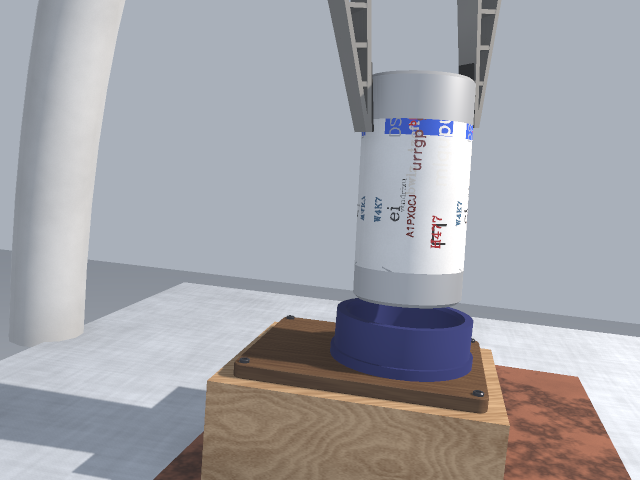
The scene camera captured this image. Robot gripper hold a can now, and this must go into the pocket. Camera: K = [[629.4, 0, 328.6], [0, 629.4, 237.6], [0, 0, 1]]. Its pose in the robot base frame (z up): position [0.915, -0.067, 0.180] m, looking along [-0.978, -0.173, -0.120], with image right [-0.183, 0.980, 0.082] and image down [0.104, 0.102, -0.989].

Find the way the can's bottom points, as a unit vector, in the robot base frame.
[0.03, 0.04, -1.00]

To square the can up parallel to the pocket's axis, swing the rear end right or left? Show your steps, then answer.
Bottom at (406, 298)
50 mm back along its center line: (411, 213)
If it were straight, that would be at (414, 213)
The difference has a component of 3.3 px left
At about 1.74 px/mm, that's 3.3 / 1.74 = 1.9 mm
Its rear end leans asin(1.9 / 50) = 2° that way, so its bottom points right
Final answer: right

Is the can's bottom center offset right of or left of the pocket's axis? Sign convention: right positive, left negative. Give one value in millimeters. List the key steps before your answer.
Bottom at (406, 298), pocket at (404, 312)
Gap along the axis ≈ 9.1 mm
Pushed straight in, it lands at (405, 313)
Its miss has a component of 0.6 px right
Scale that way ≈ 1.71 px/mm
Offset = 0.6 / 1.71 = 0.4 mm
Final answer: 0.4

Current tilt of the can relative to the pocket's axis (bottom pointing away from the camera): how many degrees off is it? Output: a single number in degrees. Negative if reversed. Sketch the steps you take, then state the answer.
If it were straight, the can would be seen about 78° from end-on
It's seen about 80° from end-on
Its rear end leans 80 - 78 = 2° away from the camera, so its bottom points towards the camera
Final answer: -2

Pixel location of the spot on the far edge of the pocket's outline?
(405, 300)

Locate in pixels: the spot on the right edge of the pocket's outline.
(461, 318)

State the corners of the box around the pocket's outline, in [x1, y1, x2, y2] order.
[348, 299, 461, 327]

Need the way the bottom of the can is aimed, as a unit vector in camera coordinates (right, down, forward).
[-0.05, 1.00, 0.08]

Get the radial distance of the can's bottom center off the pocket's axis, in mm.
3.1 mm
